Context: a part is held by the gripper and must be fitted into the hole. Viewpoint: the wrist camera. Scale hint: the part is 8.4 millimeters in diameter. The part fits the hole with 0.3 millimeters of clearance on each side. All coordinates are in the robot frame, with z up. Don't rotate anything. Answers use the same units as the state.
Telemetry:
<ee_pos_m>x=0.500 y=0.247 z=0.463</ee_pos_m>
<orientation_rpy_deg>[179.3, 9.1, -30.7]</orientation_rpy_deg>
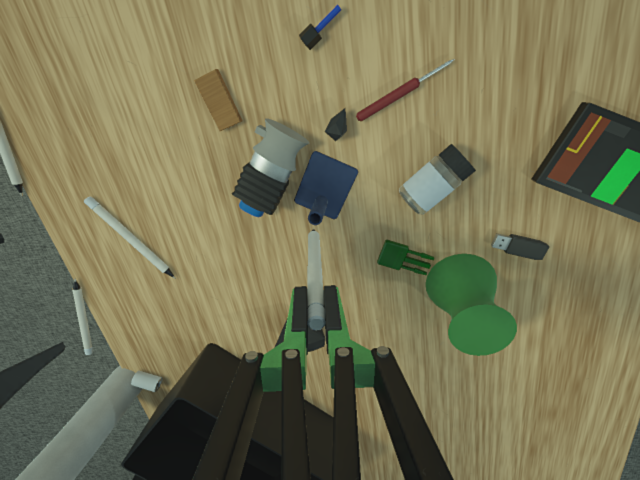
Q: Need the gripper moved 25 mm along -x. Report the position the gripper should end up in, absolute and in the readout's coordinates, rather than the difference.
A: x=0.475 y=0.247 z=0.463
